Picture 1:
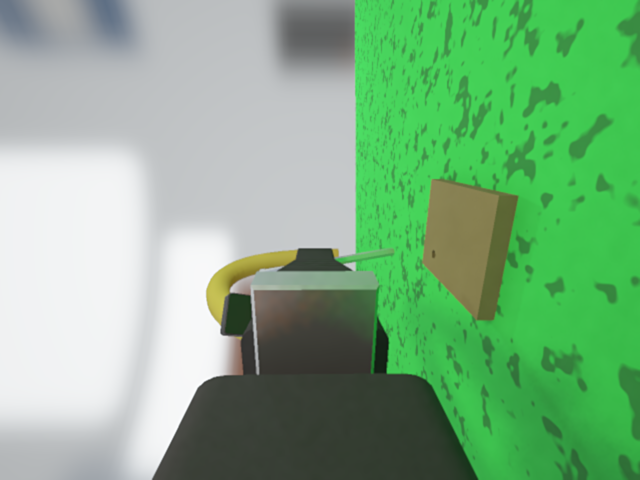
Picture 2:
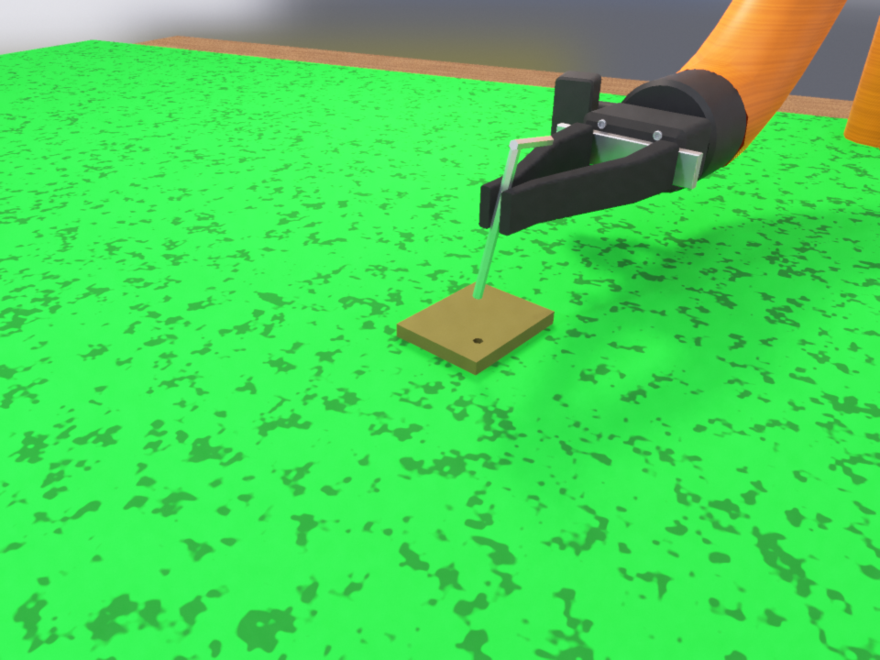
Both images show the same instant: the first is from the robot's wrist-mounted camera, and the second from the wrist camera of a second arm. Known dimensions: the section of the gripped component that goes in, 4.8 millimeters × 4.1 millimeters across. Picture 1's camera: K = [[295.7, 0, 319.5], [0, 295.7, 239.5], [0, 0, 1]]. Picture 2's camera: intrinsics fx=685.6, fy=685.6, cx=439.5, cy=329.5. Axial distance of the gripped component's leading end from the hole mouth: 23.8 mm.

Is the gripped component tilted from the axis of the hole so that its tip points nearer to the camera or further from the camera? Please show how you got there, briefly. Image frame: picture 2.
Tip at [477, 297]
50 mm back along its center line: [502, 200]
If it were straight, that would be at [481, 199]
The difference has a component of 1.3 px further from the camera
At about 0.78 px/mm, that's 1.3 / 0.78 = 1.7 mm
Its rear end leans asin(1.7 / 50) = 2° that way, so its tip points nearer to the camera
=> Nearer
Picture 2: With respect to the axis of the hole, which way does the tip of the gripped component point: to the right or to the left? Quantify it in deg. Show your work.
Tip at [477, 297]
50 mm back along its center line: [502, 200]
If it were straight, that would be at [481, 199]
The difference has a component of 20.6 px to the right
At about 2.23 px/mm, that's 20.6 / 2.23 = 9.2 mm
Its rear end leans asin(9.2 / 50) = 11° that way, so its tip points to the left
=> Left, 11°
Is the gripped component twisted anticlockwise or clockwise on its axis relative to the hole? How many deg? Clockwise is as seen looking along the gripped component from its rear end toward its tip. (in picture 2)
Can't tell exactly from this view: somewhere between 41° clockwise and 5° anticlockwise. A closer look or another angle would help.
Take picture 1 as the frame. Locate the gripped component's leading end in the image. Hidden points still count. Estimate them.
[393, 251]
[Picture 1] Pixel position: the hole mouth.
[433, 254]
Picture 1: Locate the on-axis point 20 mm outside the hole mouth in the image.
[399, 254]
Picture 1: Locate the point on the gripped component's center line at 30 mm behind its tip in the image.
[343, 260]
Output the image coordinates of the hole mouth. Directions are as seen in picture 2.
[478, 340]
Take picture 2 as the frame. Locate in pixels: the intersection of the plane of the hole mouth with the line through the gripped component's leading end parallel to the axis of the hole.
[475, 339]
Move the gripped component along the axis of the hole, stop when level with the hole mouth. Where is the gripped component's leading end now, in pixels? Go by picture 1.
[434, 251]
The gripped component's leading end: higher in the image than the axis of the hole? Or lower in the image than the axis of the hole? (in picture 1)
Higher
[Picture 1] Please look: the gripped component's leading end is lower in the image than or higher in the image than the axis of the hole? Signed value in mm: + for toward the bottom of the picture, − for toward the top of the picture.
-1.8
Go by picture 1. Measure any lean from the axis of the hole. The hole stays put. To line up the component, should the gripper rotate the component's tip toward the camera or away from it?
Rotate the tip 5° toward the camera.
